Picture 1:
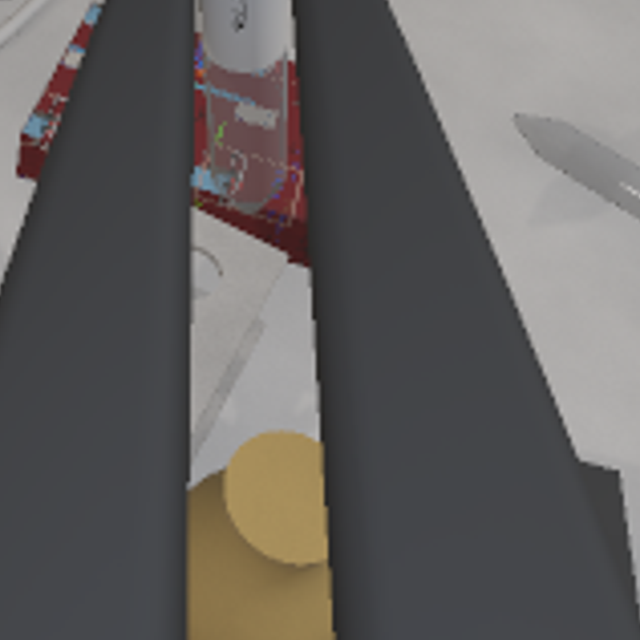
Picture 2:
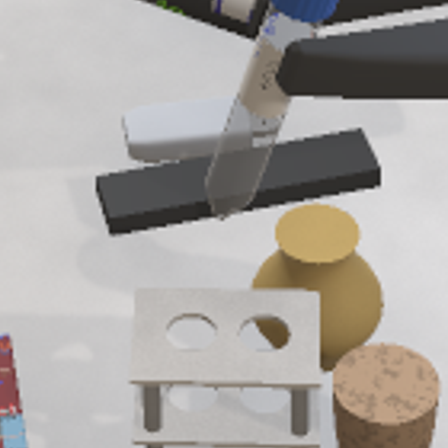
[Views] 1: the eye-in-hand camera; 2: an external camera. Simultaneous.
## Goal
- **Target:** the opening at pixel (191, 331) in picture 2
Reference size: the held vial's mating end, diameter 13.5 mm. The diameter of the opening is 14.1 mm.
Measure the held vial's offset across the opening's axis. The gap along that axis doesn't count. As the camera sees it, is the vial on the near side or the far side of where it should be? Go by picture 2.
the far side

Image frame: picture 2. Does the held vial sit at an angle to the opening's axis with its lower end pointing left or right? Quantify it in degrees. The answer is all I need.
14° left

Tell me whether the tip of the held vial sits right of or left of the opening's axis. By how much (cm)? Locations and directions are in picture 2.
0.8 cm right

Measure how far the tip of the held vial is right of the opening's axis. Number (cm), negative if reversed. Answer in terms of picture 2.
0.8

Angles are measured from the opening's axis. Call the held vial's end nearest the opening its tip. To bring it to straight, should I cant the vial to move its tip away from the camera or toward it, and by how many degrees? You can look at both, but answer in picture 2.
Tip toward the camera, 8°

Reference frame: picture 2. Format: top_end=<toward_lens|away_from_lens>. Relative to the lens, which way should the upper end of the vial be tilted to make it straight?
top_end=away_from_lens
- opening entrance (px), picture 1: (189, 271)
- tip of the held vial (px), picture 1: (249, 206)
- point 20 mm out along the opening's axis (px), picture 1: (206, 207)
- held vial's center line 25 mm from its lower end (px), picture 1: (247, 128)
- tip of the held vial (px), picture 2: (219, 215)
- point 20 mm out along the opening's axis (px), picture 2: (189, 280)
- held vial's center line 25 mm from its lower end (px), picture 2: (241, 157)
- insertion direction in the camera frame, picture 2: [0.06, 0.81, 0.58]
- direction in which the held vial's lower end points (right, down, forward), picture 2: [-0.18, 0.71, 0.68]
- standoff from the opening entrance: 3.4 cm
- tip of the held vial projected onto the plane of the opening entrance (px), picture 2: (220, 306)
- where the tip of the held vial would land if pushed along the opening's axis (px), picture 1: (215, 320)

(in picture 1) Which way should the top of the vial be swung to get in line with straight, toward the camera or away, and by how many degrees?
Away from the camera, 12°

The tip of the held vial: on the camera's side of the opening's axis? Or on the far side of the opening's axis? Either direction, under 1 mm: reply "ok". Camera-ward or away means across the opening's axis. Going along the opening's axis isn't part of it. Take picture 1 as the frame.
camera's side

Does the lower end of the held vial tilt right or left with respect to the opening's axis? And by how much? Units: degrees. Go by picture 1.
10° right

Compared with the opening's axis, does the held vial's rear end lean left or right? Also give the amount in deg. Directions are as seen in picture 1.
10° left
